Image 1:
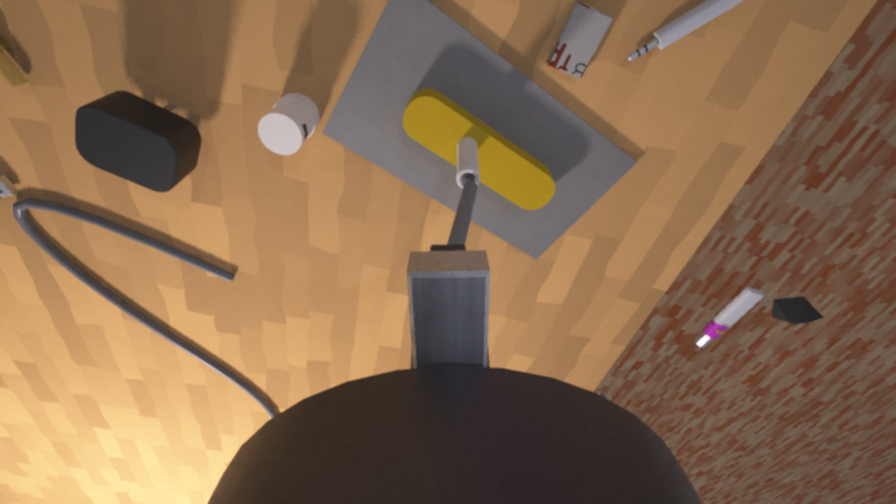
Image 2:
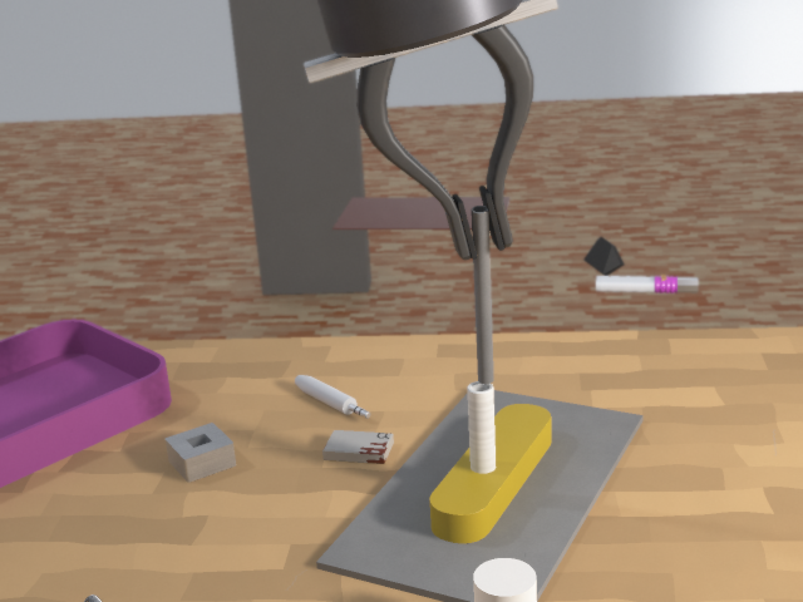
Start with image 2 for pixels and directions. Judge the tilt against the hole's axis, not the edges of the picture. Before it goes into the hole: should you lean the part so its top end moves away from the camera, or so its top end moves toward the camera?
away

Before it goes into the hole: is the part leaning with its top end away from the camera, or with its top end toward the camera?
toward

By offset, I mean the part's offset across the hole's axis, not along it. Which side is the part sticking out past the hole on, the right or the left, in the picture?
right

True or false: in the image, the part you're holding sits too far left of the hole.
False

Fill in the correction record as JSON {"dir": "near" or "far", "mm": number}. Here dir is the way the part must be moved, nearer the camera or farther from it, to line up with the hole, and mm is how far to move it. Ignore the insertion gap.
{"dir": "near", "mm": 2}
